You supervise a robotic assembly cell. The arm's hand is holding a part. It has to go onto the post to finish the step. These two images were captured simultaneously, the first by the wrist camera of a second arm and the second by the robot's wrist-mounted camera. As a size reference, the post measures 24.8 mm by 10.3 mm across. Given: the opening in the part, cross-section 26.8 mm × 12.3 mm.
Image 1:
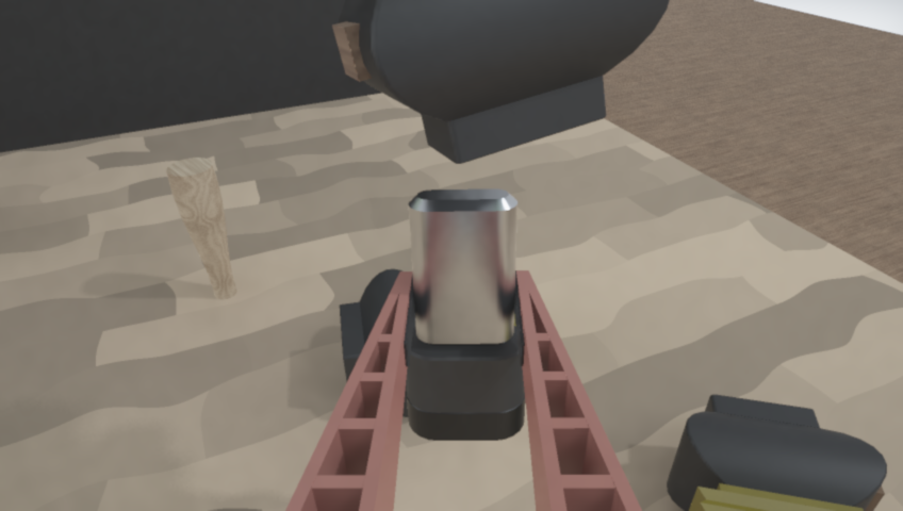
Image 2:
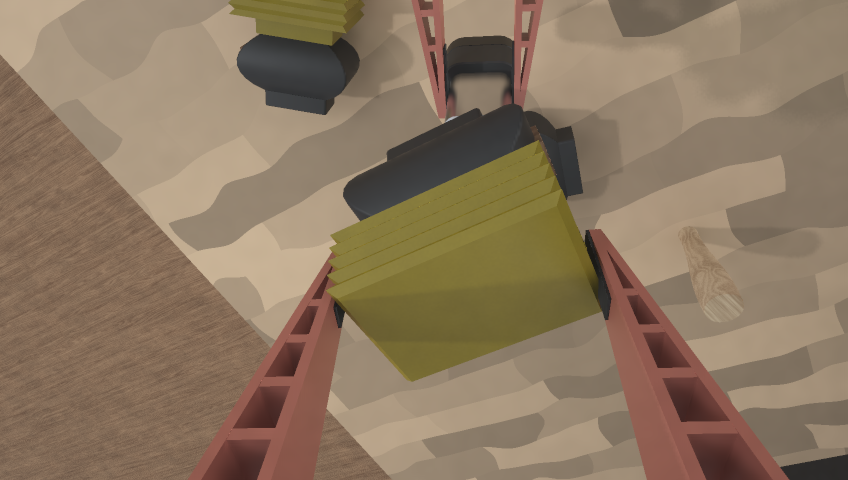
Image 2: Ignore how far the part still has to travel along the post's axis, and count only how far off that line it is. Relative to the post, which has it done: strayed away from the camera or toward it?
away
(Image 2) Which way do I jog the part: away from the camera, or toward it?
toward
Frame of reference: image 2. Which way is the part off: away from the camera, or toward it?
away
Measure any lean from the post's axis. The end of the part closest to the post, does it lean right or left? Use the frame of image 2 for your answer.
It leans left.
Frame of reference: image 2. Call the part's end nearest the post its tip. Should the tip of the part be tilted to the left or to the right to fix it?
The tip should be tilted to the right.
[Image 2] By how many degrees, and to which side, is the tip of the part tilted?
10.2° to the left
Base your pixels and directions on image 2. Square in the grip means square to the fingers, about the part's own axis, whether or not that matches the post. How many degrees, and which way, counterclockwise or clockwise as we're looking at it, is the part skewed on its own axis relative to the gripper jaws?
21.2 degrees counterclockwise
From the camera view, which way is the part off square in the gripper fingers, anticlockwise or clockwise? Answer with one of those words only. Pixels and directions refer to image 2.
anticlockwise
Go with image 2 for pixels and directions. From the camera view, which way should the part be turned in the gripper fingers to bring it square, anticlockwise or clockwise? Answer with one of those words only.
clockwise
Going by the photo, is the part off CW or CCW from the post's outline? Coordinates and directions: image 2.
It's off 21.4° CCW.
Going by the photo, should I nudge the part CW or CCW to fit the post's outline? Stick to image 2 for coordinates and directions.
Nudge it 21.4° CW.
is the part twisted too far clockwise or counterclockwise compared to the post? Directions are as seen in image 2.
counterclockwise
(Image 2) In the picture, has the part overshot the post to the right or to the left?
It has overshot to the left.
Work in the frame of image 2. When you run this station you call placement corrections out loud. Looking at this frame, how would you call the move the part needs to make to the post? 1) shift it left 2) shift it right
2
